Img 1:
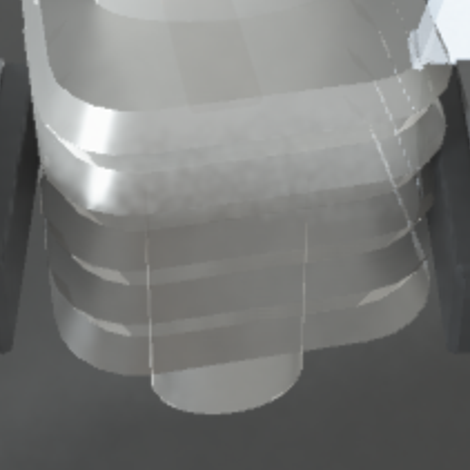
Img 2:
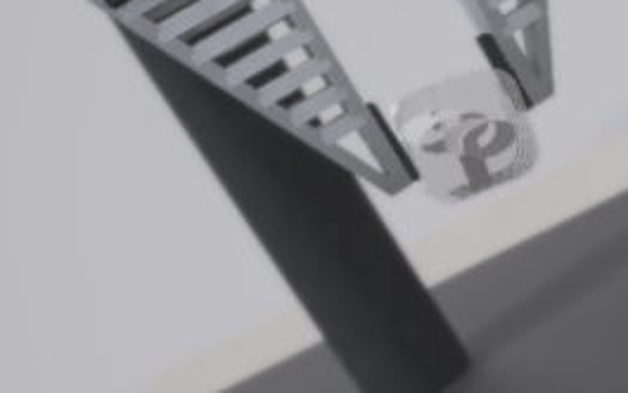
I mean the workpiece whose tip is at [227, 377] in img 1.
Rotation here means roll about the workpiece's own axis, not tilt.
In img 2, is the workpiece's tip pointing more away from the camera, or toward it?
toward

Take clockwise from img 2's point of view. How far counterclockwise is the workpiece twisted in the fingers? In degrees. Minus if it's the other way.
-11

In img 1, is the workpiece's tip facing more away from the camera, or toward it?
away

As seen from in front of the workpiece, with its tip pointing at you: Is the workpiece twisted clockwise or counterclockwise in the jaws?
clockwise
